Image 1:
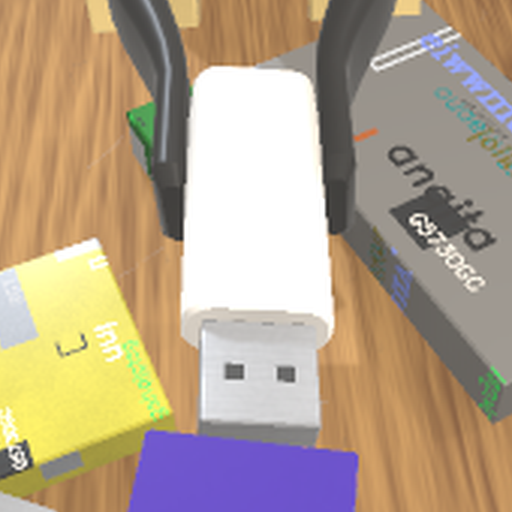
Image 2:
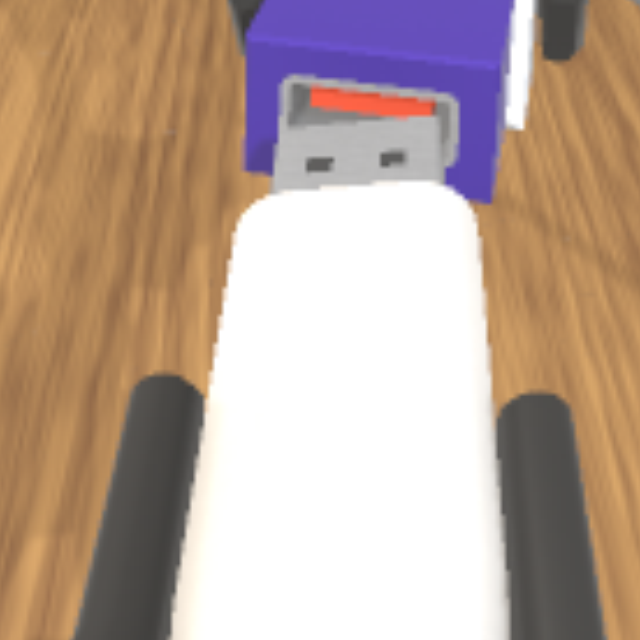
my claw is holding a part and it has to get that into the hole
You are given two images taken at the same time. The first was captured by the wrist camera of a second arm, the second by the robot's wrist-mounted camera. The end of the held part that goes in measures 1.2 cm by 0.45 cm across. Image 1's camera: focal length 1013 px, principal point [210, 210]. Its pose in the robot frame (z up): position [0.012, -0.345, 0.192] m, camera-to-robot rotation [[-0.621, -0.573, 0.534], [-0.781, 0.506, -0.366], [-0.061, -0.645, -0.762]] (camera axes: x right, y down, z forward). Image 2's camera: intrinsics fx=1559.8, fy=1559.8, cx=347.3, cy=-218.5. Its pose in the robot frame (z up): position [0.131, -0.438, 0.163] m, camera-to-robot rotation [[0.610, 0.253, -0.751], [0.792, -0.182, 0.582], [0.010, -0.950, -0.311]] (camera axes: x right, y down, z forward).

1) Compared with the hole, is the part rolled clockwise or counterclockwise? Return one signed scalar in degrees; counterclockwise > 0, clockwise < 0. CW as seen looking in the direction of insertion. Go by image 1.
+9

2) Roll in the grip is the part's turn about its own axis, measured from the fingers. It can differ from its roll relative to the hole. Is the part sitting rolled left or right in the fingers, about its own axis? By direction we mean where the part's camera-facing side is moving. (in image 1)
Right

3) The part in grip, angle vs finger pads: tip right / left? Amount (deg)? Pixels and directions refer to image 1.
0 degrees

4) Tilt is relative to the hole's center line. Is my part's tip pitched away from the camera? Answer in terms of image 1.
No.

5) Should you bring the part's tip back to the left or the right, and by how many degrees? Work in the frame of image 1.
The left, 9°

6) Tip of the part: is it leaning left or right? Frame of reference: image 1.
Right.

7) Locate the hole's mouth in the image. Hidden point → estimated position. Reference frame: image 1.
[254, 468]

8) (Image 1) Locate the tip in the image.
[258, 434]

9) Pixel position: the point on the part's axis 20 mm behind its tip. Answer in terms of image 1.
[255, 272]

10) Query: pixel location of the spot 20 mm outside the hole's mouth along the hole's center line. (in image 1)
[279, 298]

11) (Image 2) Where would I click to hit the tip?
[361, 146]

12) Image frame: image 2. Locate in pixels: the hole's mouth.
[368, 121]

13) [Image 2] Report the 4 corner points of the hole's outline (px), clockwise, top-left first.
[289, 82], [451, 102], [447, 160], [288, 140]

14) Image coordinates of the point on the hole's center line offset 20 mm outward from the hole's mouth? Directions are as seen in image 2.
[316, 274]

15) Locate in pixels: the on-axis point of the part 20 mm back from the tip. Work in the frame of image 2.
[354, 317]

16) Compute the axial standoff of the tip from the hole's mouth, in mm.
4

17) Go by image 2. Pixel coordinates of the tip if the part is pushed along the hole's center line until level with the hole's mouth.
[369, 122]

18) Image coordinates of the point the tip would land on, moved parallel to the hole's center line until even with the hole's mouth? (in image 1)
[253, 468]

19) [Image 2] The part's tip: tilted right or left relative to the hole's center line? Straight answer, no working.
Left

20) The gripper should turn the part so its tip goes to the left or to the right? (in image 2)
So the tip goes to the right.
